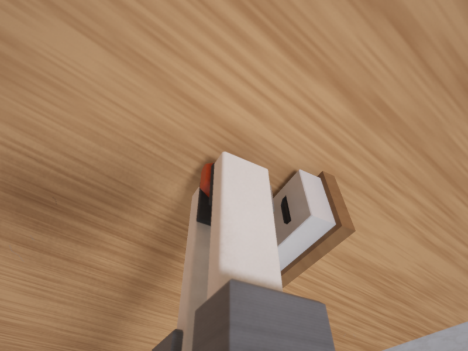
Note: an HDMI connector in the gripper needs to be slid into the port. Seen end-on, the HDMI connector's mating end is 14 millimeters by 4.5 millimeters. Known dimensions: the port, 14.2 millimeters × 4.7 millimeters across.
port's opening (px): (285, 210)
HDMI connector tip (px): (270, 200)
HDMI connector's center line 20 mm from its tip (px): (228, 185)
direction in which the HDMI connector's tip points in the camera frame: [0.88, 0.34, 0.34]
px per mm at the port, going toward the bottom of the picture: 2.4
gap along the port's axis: 6.7 mm
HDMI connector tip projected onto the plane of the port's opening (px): (283, 205)
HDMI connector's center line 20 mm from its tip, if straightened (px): (228, 185)
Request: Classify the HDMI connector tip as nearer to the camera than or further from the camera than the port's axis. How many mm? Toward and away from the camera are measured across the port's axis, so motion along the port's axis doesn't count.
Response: 2.8 mm further
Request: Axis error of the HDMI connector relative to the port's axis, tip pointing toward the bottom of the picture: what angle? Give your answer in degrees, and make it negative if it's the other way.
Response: 0.0
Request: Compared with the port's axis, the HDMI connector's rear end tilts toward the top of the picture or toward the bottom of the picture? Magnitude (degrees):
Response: 0.0°
